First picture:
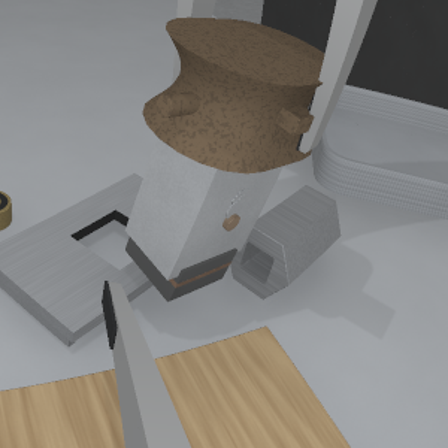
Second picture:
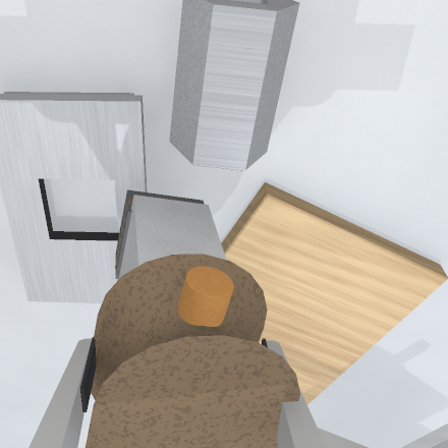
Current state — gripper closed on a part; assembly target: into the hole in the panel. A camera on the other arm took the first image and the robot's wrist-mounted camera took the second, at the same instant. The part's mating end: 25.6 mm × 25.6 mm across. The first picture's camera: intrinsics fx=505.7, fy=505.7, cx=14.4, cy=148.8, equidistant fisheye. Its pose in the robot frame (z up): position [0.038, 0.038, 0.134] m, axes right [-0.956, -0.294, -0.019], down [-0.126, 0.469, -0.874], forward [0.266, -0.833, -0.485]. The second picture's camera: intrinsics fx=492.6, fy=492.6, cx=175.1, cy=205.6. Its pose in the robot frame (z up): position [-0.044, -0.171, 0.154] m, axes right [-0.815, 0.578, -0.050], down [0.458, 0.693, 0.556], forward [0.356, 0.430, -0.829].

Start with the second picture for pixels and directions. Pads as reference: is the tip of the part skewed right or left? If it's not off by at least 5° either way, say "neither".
left

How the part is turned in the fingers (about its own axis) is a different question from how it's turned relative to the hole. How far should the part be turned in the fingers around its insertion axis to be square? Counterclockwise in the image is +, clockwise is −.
12°

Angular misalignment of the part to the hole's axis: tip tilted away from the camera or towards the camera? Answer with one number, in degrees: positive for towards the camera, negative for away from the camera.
-6

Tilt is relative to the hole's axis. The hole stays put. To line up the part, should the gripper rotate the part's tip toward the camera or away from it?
Rotate the tip 6° toward the camera.

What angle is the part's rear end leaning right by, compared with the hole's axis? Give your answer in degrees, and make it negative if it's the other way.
8

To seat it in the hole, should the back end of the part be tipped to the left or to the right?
left

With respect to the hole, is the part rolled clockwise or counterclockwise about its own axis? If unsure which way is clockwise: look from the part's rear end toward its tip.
clockwise
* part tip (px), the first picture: (173, 266)
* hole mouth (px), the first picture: (117, 237)
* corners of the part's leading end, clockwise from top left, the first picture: (126, 252), (177, 235), (218, 280), (167, 302)
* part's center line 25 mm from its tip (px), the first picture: (197, 212)
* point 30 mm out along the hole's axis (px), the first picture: (125, 170)
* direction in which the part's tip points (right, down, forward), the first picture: [-0.13, 0.82, 0.55]
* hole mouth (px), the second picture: (80, 211)
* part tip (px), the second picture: (158, 225)
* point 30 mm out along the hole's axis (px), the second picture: (59, 267)
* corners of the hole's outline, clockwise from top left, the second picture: (38, 178), (114, 180), (119, 241), (49, 239)
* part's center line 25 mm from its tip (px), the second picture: (164, 269)
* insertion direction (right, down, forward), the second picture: [0.05, -0.56, 0.83]
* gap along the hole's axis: 0.48 cm
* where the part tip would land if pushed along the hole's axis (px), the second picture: (159, 217)
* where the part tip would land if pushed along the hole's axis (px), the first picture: (170, 276)

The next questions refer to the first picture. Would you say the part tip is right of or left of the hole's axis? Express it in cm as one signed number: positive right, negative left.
2.19

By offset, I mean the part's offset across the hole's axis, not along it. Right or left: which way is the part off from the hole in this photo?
It's off to the right.
